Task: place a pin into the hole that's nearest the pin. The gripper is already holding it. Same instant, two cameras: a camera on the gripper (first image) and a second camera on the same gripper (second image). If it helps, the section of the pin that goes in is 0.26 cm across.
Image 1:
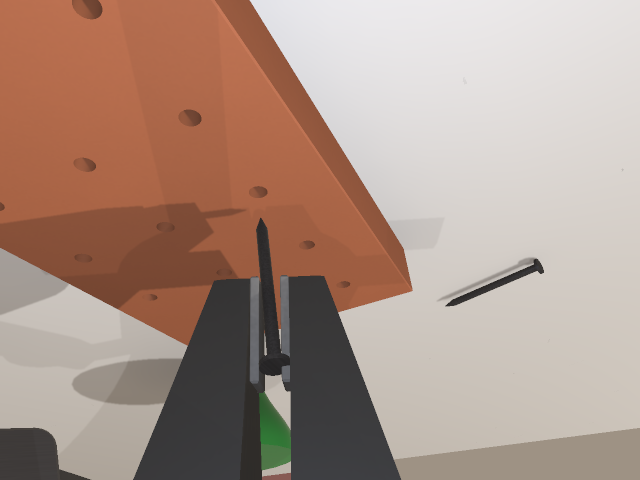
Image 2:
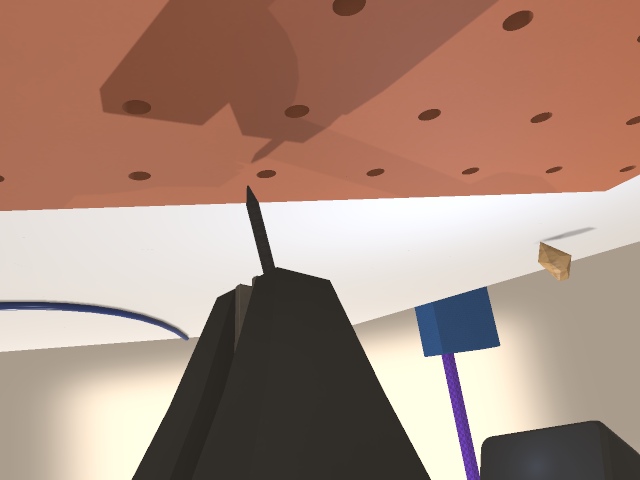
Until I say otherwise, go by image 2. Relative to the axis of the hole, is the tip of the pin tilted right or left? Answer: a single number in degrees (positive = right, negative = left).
-7

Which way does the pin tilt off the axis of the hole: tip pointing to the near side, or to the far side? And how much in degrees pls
Near side, 9°

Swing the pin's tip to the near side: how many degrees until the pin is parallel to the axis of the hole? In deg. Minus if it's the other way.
-9

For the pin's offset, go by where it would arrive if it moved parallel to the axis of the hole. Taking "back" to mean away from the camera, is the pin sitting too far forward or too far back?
too far forward
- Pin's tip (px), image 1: x=260, y=218
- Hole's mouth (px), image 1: x=258, y=192
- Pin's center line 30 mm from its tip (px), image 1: x=271, y=324
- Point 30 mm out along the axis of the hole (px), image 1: x=262, y=312
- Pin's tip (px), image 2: x=247, y=185
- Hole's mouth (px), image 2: x=266, y=174
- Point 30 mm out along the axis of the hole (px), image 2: x=284, y=314
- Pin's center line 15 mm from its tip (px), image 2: x=265, y=256
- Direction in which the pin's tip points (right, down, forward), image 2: [-0.26, -0.96, 0.09]
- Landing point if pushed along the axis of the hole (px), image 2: x=245, y=170
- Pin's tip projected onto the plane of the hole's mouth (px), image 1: x=260, y=206
